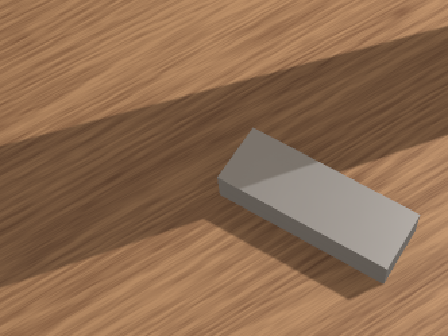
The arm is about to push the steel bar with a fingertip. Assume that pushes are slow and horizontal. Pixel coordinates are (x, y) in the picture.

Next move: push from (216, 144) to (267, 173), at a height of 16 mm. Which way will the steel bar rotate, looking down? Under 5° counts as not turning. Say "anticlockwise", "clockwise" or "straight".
straight
